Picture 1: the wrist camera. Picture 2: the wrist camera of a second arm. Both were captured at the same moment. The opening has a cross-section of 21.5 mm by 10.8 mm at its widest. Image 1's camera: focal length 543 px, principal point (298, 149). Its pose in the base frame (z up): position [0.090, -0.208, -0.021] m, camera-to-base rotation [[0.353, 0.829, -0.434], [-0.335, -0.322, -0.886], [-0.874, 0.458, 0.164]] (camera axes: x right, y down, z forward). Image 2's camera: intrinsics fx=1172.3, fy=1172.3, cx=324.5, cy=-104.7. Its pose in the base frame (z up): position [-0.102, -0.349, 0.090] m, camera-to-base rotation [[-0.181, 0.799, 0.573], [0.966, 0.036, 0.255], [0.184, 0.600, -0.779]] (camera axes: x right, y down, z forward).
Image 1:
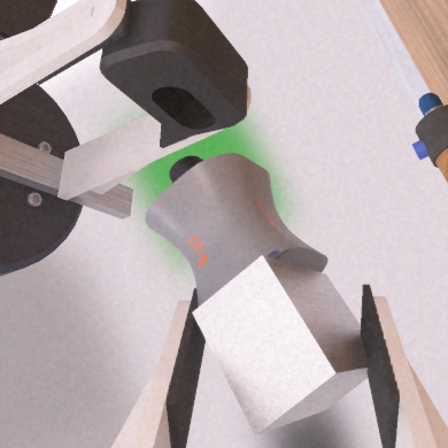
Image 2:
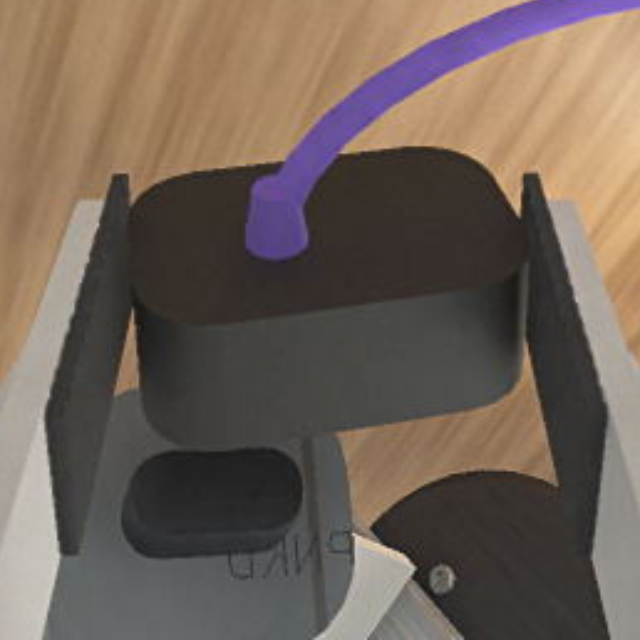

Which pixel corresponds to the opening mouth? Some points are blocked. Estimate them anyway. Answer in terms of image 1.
(184, 109)
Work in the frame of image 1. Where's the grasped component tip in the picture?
(196, 172)
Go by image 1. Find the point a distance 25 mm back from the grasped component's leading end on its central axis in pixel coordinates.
(242, 249)
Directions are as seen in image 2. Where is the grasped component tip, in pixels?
(219, 490)
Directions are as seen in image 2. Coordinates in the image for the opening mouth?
(279, 368)
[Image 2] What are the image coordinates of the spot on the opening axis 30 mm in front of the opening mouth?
(285, 582)
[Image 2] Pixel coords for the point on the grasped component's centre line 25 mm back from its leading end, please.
(191, 547)
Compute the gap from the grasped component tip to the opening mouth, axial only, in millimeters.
15
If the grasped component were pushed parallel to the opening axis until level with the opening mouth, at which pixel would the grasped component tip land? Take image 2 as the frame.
(213, 375)
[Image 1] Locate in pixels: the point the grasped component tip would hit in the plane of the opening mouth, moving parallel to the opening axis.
(199, 121)
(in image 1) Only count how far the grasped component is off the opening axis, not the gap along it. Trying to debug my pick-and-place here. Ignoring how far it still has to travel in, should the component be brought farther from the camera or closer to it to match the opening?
Closer
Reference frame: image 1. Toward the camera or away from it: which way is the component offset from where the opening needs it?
Away
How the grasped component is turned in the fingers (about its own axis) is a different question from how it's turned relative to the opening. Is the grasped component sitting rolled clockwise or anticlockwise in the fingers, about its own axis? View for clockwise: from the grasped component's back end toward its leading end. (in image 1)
Anticlockwise
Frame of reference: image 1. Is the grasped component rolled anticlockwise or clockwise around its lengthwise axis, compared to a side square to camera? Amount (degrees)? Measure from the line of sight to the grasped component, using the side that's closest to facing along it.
19 degrees anticlockwise
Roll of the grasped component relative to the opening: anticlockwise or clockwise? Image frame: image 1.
Anticlockwise
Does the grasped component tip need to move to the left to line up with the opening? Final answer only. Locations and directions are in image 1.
Yes
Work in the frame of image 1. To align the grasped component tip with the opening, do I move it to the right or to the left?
Left
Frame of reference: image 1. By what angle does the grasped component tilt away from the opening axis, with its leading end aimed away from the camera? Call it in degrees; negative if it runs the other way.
12
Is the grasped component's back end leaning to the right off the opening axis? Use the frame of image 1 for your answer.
Yes
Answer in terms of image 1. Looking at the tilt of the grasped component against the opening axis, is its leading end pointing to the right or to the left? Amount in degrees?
29 degrees left
